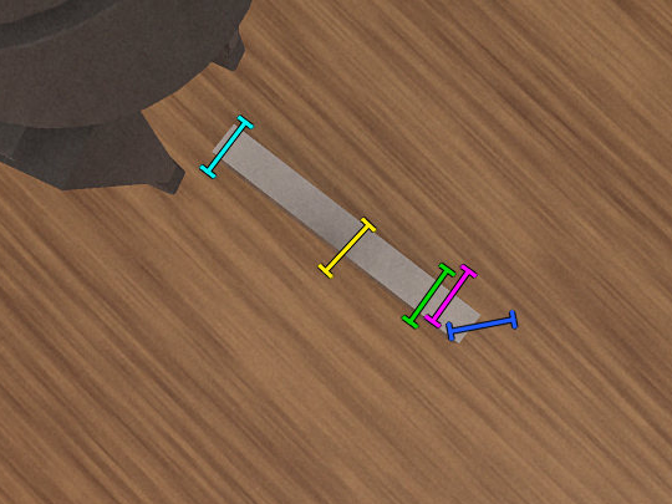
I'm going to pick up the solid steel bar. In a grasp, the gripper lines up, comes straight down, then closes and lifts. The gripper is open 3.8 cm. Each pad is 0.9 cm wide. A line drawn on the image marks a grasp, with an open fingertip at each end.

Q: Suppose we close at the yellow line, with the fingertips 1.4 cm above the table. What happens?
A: It's held firmly, and lifts cleanly.
